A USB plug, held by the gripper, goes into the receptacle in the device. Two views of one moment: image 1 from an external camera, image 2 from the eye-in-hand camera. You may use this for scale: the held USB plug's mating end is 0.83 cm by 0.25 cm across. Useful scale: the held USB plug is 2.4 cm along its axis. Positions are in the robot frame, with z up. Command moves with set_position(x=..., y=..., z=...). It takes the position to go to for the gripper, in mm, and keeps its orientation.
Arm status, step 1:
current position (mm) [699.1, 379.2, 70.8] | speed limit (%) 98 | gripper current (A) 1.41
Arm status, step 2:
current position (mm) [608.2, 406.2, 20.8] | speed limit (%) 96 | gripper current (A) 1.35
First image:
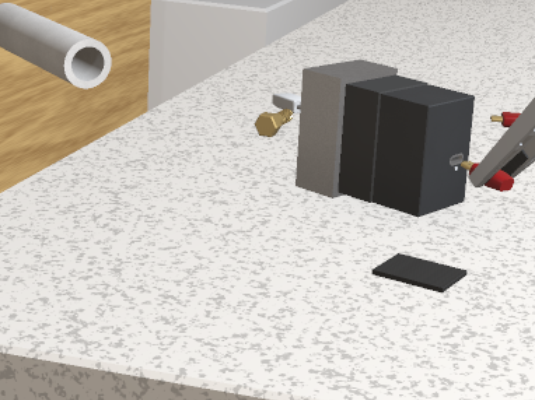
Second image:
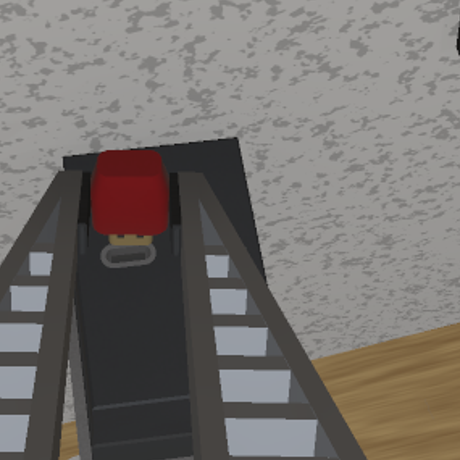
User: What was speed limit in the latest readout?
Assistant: 96%

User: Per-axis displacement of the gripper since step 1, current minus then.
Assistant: [-90.9, 27.0, -50.0]
